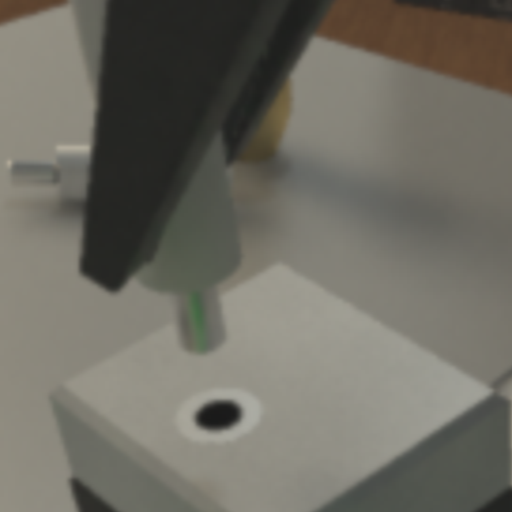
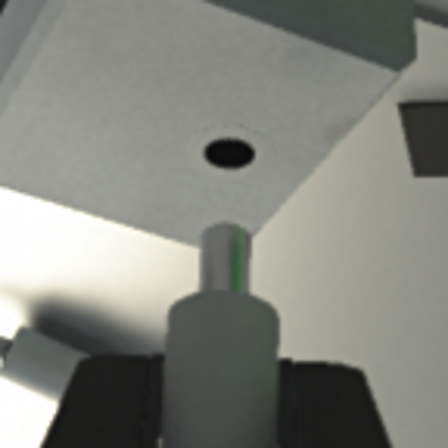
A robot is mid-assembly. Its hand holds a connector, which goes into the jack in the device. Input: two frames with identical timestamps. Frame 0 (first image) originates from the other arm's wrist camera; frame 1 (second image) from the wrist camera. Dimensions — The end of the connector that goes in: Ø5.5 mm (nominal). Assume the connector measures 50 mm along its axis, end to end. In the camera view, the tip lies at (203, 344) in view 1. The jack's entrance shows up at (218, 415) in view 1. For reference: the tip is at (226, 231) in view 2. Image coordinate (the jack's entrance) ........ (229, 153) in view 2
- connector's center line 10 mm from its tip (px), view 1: (188, 269)
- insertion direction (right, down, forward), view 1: [0.07, 0.72, 0.69]
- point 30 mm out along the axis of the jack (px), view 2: (220, 392)
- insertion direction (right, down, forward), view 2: [0.02, -0.87, 0.49]
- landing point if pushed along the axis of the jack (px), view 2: (229, 154)
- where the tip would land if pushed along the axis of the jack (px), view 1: (217, 415)

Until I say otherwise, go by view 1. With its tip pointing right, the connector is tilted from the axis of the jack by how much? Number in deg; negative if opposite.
0
